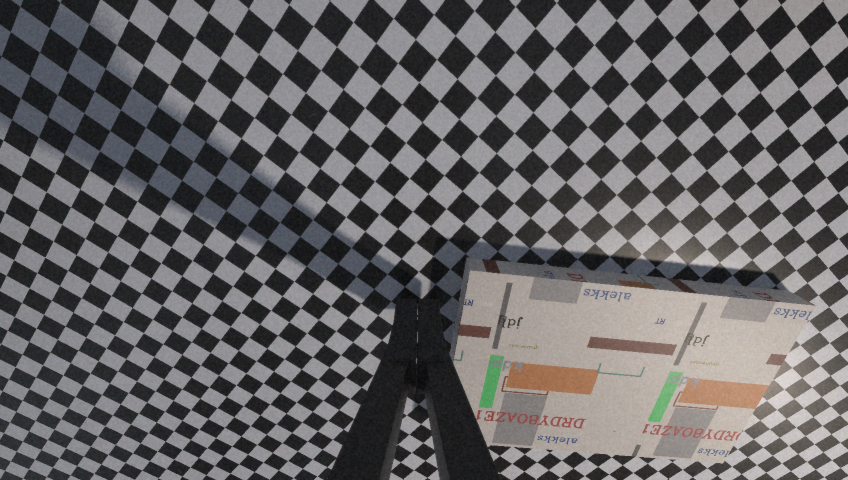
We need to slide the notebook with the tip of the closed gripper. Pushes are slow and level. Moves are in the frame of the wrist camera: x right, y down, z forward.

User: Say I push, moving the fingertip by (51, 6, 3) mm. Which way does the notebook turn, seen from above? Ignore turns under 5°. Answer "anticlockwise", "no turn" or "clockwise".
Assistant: clockwise
